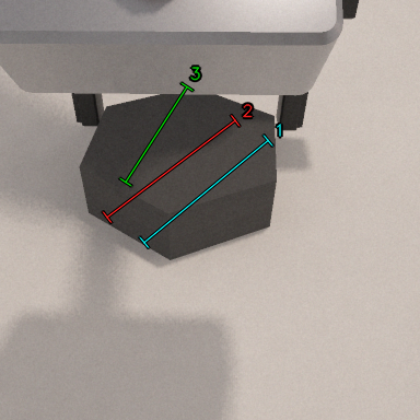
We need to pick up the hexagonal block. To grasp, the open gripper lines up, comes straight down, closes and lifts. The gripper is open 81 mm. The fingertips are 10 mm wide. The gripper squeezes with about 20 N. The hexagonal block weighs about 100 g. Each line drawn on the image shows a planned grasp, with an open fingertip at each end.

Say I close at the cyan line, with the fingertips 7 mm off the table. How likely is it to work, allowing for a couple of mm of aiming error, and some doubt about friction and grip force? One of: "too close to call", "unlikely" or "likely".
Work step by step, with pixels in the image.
Open fingertips: (144, 242) and (268, 140)
Way in: clear.
The fingers overlap it by 17 mm from their tips.
Width at the pads: 73 mm
Once gripped, the pads press on it head-on.
Weight: about 100 g
Center of mass: (183, 163), 15 mm horizontally from the middle of where it's gripped
The pads can hold that.
Answer: likely
